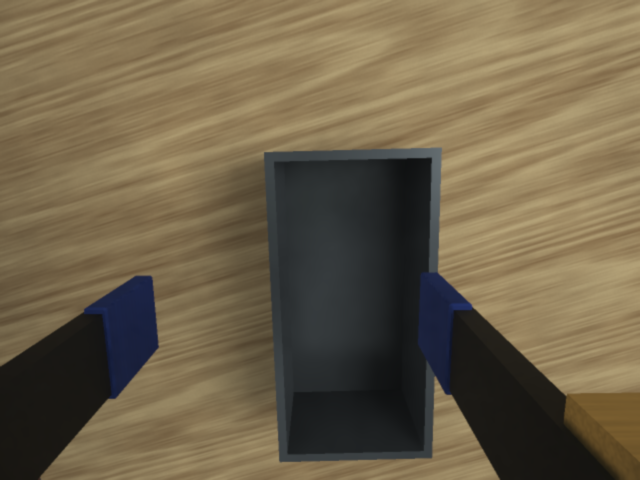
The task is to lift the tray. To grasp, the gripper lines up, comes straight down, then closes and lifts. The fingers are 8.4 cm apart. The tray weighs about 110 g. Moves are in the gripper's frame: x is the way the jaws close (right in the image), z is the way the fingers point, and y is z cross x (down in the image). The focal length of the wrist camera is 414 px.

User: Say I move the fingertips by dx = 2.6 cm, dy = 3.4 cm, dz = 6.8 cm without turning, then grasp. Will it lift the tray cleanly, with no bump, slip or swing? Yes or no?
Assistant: Yes

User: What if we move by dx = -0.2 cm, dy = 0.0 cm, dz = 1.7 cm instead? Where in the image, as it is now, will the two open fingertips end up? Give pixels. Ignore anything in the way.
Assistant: (169, 295) and (403, 292)

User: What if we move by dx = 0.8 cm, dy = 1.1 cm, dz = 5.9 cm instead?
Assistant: (223, 287) and (403, 285)
